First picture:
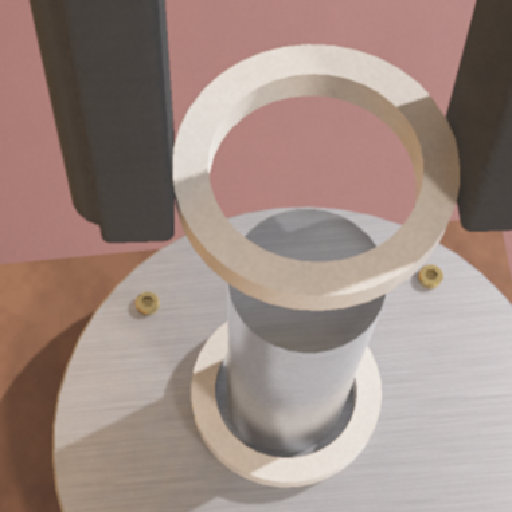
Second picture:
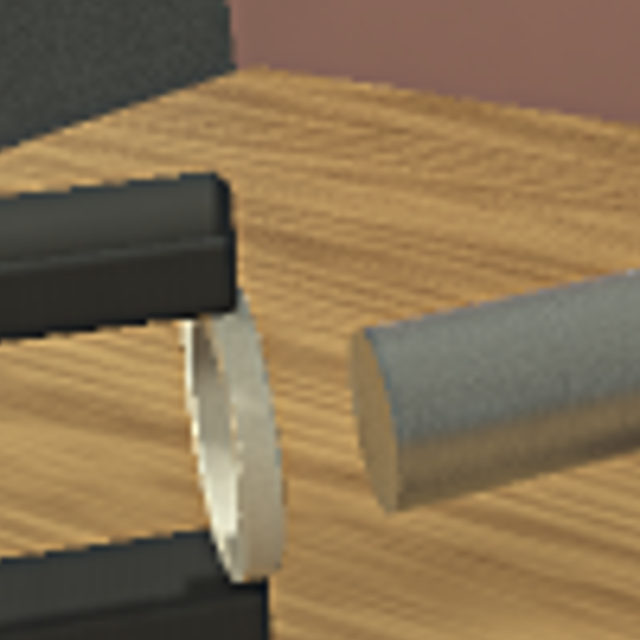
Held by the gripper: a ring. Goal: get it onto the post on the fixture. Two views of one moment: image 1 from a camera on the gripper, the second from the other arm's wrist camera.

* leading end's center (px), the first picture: [311, 184]
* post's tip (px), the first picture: [307, 279]
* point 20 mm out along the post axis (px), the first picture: [321, 205]
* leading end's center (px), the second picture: [251, 422]
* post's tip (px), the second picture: [372, 422]
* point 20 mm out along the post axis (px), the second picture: [202, 462]
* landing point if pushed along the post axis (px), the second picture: [357, 398]
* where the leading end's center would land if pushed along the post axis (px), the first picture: [303, 232]
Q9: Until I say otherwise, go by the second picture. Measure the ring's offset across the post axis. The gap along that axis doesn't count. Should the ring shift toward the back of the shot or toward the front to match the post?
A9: Toward the front
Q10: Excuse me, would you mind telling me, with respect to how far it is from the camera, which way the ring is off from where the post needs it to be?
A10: Too far from the camera
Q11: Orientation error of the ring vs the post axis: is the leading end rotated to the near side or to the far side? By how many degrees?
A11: 0.3° to the far side
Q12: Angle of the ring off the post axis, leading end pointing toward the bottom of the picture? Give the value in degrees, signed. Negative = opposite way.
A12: 0.7
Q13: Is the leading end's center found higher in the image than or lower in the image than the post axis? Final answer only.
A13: higher
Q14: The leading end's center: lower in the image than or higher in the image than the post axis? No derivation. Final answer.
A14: higher
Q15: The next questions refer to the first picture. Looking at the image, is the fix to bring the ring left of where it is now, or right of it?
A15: The fix is to bring it right.
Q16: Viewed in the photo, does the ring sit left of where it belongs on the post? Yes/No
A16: Yes
